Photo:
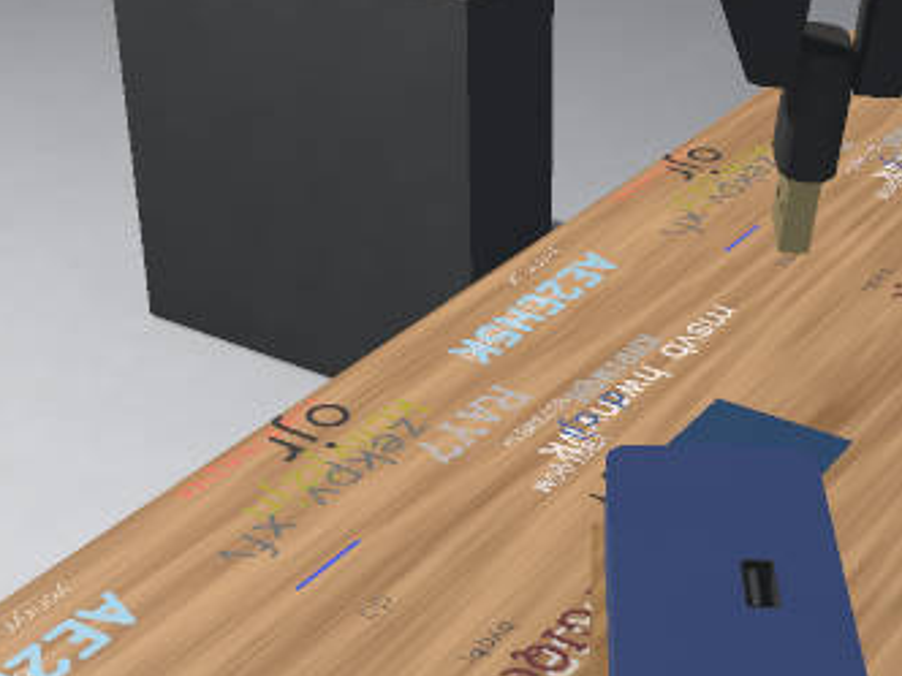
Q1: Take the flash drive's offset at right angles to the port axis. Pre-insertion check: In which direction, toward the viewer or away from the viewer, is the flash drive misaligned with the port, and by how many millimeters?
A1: Toward the viewer, 4.1 mm

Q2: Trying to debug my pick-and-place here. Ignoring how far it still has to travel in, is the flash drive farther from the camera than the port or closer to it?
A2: Closer

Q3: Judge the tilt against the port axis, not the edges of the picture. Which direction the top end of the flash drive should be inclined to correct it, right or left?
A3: It should be inclined to the left.

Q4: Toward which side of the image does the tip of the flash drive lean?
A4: Left

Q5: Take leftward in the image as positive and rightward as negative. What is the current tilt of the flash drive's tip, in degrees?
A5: 5°
